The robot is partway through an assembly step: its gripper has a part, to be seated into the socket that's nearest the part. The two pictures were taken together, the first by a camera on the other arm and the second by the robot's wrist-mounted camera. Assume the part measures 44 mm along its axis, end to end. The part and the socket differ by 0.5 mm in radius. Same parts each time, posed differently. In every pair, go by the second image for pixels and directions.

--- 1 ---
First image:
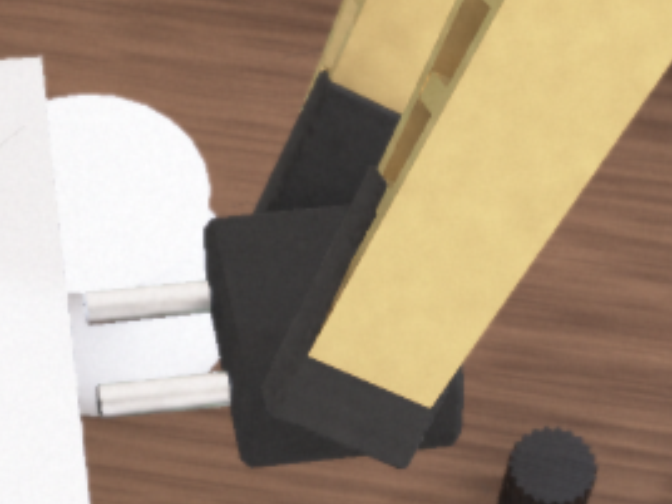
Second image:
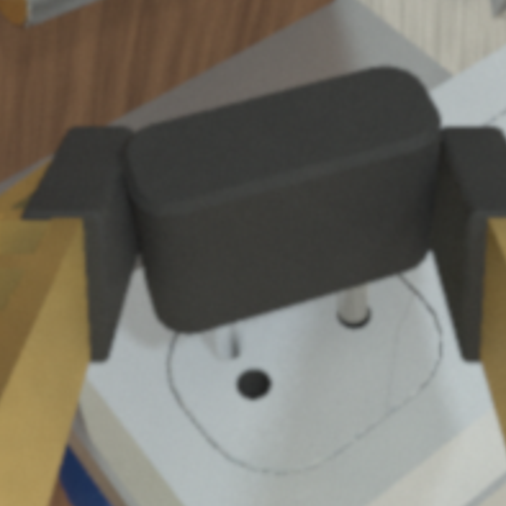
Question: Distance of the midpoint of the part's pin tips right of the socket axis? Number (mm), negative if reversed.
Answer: -1.8
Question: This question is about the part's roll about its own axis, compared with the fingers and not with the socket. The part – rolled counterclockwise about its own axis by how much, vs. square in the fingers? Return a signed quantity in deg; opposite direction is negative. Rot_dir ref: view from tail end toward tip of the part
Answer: 18
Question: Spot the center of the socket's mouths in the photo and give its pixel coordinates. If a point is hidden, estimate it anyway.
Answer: [305, 348]
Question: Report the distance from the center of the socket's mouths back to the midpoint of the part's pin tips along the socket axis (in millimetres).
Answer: 2.1 mm

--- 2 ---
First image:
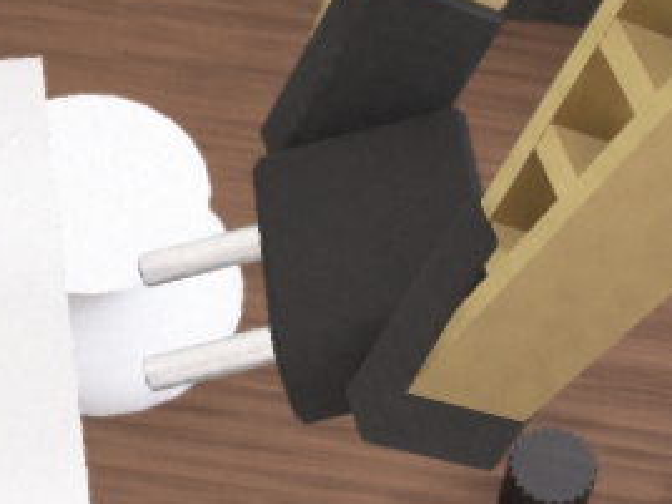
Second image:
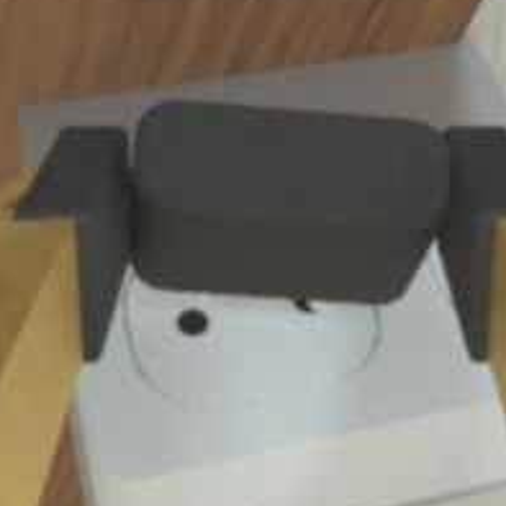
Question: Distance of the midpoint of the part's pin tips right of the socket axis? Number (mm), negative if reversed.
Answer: 1.1
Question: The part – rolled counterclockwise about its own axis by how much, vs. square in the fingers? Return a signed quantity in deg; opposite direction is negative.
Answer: -1
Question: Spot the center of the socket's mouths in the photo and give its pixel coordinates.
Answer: [251, 311]
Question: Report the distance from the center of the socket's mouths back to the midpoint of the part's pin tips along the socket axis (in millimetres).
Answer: 9.0 mm

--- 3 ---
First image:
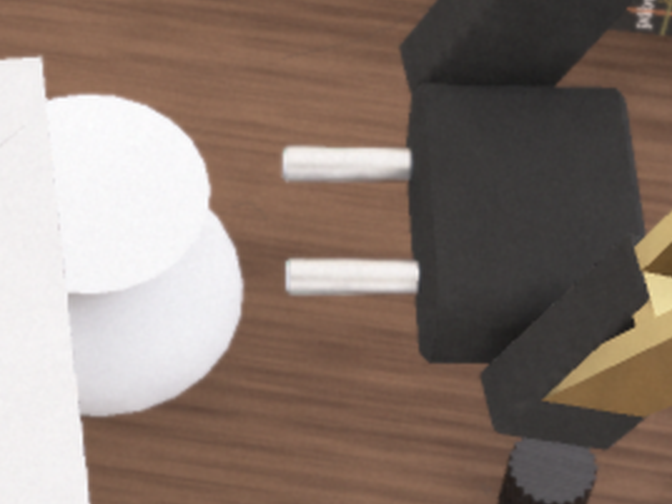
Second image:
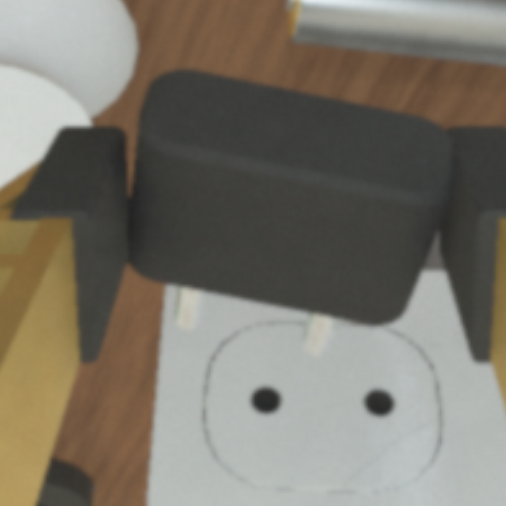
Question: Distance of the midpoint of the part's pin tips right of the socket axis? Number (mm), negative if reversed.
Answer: -12.0
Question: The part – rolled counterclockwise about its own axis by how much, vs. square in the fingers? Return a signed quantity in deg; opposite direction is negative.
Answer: -7
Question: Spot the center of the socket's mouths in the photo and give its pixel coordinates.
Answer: [322, 401]
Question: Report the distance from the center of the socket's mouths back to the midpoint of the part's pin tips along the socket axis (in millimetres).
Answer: 28.1 mm
